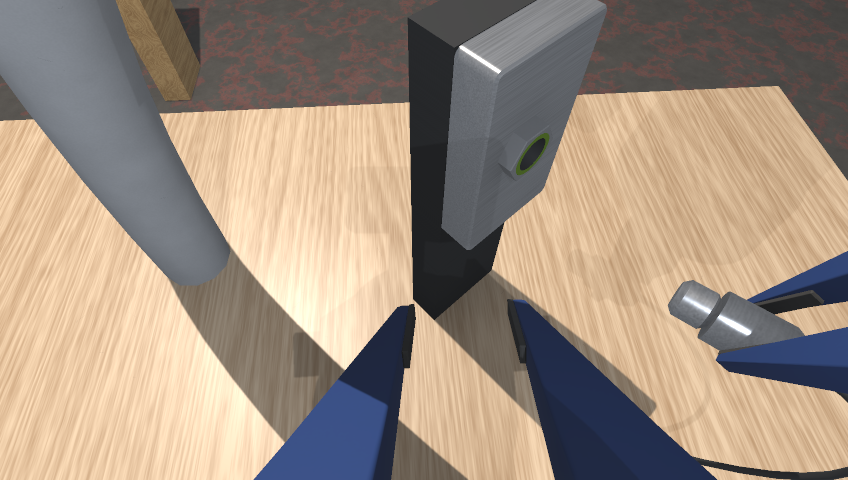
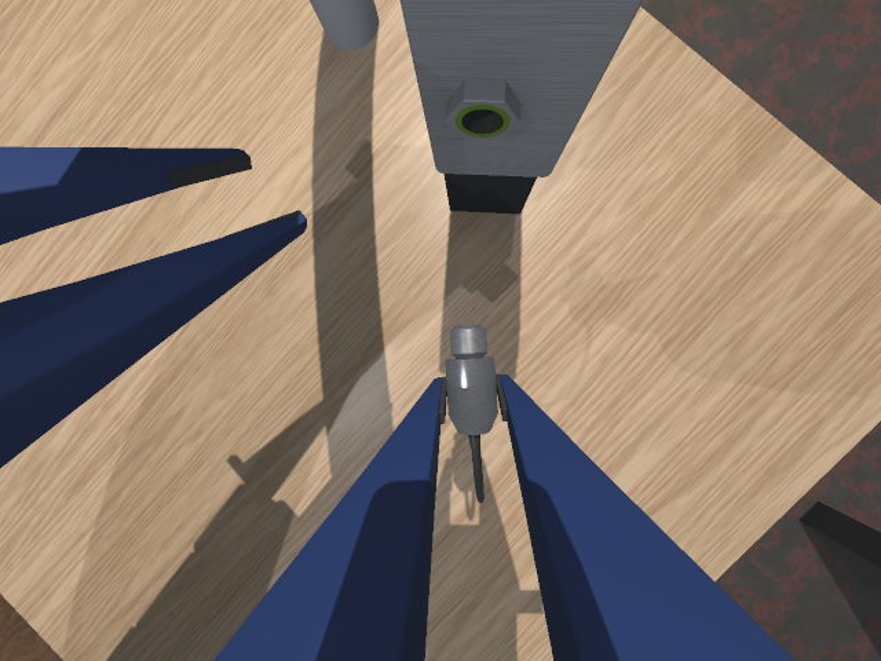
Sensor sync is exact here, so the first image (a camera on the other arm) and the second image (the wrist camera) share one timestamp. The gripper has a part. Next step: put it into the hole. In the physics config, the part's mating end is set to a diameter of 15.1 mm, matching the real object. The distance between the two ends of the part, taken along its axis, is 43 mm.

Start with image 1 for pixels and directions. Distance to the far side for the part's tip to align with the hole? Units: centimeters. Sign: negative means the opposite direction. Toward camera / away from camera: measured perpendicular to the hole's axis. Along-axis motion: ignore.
-1.3
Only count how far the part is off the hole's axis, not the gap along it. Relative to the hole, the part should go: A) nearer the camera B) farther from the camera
A
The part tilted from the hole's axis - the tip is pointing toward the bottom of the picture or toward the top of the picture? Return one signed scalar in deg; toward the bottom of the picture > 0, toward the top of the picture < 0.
9
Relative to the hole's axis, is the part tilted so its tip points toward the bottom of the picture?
Yes
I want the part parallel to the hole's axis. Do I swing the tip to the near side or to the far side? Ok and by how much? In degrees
Far side, 2°
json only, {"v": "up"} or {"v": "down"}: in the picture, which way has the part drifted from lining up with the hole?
{"v": "down"}
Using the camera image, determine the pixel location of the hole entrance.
x=532, y=154
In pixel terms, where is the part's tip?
x=675, y=293
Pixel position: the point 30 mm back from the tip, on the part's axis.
x=760, y=340
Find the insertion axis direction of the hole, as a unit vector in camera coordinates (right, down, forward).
[-0.68, -0.62, 0.39]
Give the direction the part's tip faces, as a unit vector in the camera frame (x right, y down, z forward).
[-0.77, -0.50, 0.40]
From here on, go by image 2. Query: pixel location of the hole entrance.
x=482, y=122
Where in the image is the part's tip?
x=467, y=324
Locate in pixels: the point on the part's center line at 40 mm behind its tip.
x=473, y=422
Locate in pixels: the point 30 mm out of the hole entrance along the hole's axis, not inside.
x=476, y=205
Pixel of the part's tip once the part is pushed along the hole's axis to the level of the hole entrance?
x=480, y=145
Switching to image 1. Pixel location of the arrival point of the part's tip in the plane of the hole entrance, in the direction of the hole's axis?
x=524, y=180
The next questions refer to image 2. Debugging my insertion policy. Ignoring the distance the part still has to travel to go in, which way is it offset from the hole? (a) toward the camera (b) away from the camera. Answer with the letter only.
b
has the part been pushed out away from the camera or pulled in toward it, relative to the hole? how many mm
pushed out away from the camera, 16 mm
